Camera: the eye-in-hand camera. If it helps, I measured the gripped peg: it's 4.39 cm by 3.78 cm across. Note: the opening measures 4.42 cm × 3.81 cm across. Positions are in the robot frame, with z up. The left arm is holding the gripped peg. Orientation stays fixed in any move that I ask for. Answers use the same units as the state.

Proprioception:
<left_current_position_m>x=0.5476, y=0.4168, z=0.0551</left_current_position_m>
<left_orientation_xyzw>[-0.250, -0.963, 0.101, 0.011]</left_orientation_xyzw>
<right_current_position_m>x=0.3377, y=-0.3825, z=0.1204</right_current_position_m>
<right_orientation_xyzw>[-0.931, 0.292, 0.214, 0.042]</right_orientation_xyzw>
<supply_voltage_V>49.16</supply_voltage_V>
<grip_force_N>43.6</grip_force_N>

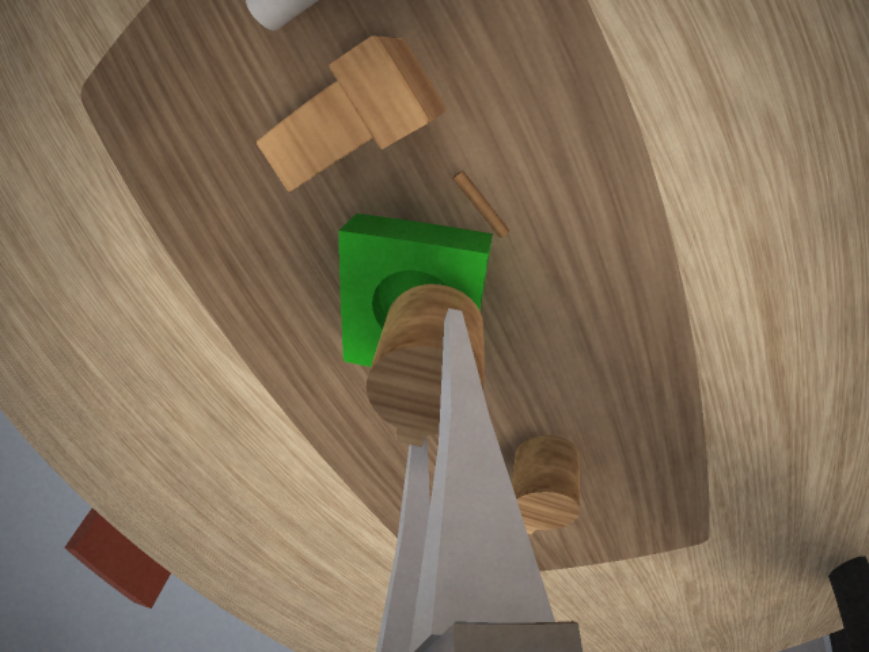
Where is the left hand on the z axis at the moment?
0.0551
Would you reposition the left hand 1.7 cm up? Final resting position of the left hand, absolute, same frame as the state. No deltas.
x=0.5476, y=0.4168, z=0.0721
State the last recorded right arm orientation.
[-0.931, 0.292, 0.214, 0.042]
